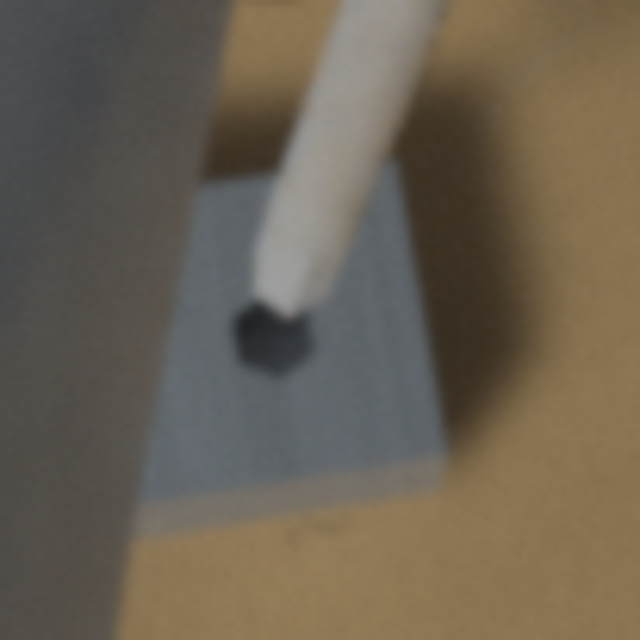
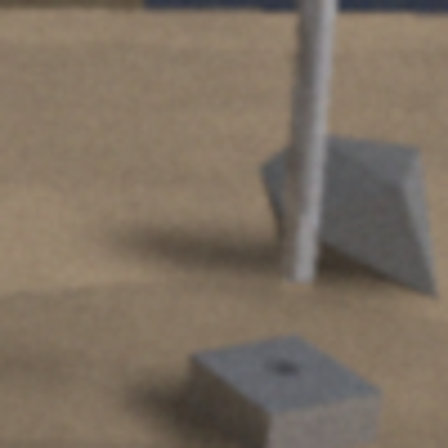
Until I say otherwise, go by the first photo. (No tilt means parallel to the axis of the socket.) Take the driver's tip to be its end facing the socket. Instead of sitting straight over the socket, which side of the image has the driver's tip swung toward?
Left

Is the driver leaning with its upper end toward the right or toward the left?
Its upper end is leaning toward the right.

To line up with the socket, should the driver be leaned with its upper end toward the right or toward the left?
Its upper end should be leaned toward the left.

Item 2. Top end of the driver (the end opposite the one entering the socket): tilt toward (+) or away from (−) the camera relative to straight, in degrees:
-2°

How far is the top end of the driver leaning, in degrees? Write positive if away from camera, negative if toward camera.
+2°

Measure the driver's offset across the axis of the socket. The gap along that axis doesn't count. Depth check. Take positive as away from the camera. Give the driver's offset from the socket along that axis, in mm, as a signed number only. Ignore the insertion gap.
-1

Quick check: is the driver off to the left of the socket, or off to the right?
It's off to the right.

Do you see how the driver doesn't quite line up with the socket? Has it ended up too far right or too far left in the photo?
It's ended up too far right.

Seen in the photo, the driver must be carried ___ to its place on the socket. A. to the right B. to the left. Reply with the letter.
B

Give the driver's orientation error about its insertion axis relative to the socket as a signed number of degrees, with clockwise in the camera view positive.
11°

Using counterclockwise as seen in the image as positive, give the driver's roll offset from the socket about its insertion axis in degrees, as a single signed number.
-11

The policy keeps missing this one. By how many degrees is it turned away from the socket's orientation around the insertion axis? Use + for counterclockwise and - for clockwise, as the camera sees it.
-11°
